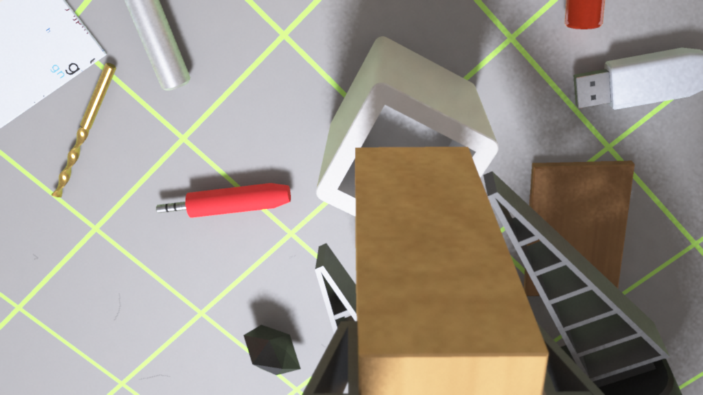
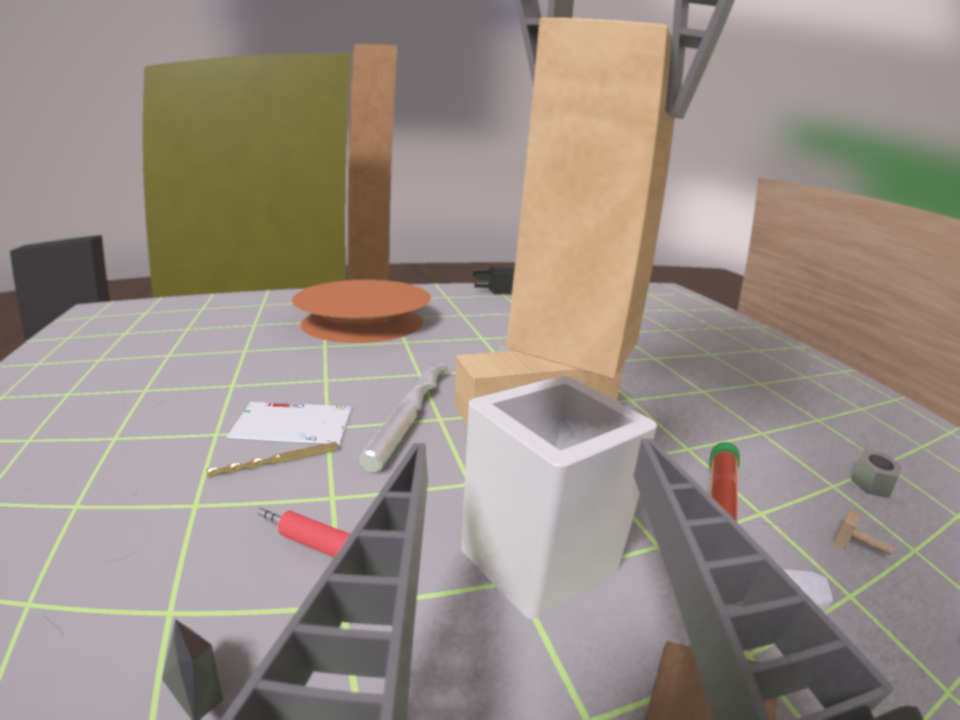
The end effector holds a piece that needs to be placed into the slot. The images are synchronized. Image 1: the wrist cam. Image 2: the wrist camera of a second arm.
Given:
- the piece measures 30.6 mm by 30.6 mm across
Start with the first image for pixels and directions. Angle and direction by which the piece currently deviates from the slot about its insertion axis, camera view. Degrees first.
28° counterclockwise
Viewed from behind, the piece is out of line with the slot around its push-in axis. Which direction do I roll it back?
Clockwise
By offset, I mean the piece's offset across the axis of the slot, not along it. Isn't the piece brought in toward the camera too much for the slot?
Yes
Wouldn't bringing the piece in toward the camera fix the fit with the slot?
No
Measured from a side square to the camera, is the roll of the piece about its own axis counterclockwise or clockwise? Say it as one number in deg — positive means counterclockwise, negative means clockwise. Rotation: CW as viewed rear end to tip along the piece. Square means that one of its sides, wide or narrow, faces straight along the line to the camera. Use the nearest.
-10
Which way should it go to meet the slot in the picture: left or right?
Left
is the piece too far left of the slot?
no
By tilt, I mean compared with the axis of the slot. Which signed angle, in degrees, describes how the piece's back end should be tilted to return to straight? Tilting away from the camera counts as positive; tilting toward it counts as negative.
-2°
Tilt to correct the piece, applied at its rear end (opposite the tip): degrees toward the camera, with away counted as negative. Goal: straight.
2°
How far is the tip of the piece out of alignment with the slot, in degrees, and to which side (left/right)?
3 degrees, left
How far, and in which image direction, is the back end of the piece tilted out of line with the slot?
3° to the right
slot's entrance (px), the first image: (405, 171)
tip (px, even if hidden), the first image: (409, 196)
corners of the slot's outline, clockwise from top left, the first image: (384, 104), (476, 151), (424, 232), (336, 189)
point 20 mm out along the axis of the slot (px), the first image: (407, 198)
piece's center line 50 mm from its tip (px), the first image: (427, 300)
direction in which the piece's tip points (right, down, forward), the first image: [0.00, -0.45, 0.89]
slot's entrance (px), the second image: (563, 412)
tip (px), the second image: (575, 346)
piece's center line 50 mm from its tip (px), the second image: (602, 171)
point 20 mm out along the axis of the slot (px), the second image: (571, 351)
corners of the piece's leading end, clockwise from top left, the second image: (507, 348), (546, 320), (635, 343), (612, 379)
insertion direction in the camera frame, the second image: [-0.05, 0.93, 0.37]
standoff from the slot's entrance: 21.4 mm
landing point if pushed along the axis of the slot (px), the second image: (566, 411)
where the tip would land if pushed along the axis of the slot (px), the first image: (407, 167)
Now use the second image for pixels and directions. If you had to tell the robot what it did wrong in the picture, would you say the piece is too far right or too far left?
I'd say it's too far right.
